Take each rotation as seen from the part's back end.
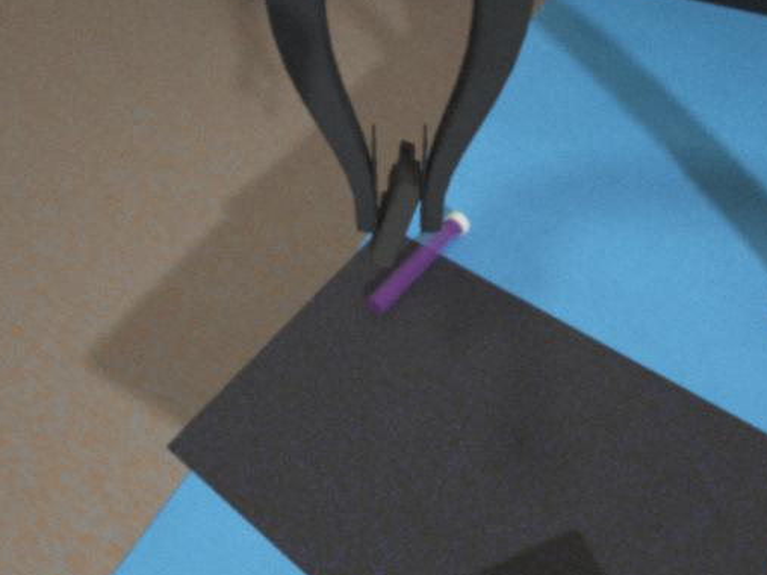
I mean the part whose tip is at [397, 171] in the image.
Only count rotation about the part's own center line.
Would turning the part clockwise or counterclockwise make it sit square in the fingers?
Counterclockwise
